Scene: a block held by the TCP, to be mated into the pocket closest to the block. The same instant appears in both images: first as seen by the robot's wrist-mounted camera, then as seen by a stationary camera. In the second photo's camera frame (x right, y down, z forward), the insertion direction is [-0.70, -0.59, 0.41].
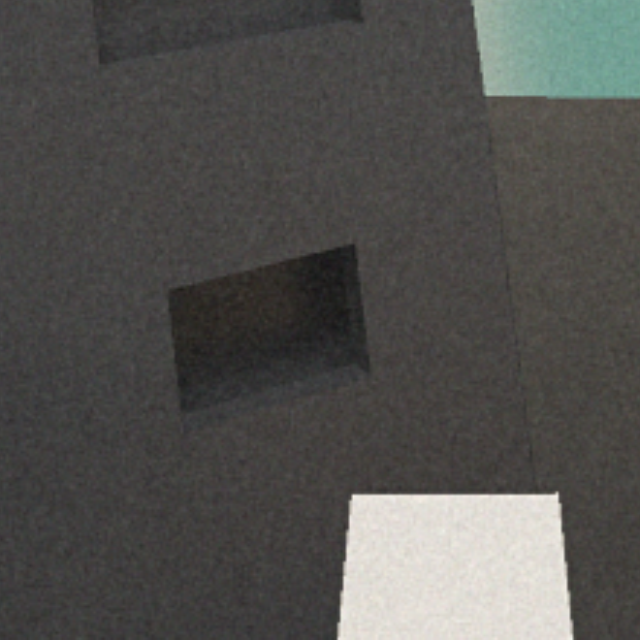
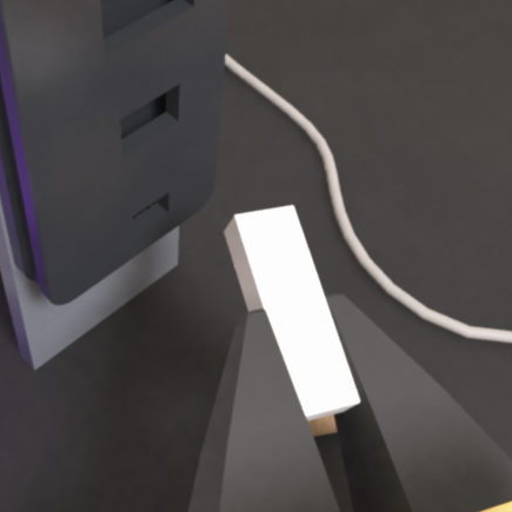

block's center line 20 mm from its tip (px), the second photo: [283, 297]
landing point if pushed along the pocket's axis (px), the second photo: [158, 136]
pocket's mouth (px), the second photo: [150, 120]
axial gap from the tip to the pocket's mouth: 35.0 mm
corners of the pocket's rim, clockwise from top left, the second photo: [120, 119], [179, 83], [178, 121], [122, 157]
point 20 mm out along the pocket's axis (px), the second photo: [207, 167]

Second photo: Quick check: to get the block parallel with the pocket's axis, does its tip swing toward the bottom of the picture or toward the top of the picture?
down

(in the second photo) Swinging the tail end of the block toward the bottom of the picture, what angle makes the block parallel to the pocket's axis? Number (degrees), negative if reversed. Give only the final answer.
-31
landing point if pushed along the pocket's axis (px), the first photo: [305, 403]
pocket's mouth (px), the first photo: [272, 335]
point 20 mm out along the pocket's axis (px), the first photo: [343, 397]

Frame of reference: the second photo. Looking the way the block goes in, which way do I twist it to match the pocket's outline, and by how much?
Counterclockwise, 4°

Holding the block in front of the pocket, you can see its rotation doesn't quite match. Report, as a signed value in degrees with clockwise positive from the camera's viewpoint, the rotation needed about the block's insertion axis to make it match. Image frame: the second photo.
-4 degrees
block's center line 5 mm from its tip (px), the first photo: [455, 601]
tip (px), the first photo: [455, 546]

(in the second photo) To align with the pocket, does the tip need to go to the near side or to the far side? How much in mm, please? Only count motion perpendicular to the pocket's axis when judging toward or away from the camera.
7.2 mm to the near side

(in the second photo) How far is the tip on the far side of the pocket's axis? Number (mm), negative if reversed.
7.2
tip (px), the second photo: [258, 217]

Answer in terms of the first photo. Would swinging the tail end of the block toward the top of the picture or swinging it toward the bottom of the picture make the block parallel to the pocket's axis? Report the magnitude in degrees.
20 degrees up

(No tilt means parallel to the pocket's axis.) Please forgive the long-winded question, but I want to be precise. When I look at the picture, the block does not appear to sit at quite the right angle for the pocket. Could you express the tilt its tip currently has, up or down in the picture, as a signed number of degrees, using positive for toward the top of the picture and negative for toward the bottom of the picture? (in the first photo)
+20°

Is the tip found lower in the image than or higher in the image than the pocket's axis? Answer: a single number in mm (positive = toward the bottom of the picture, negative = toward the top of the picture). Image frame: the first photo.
6.6
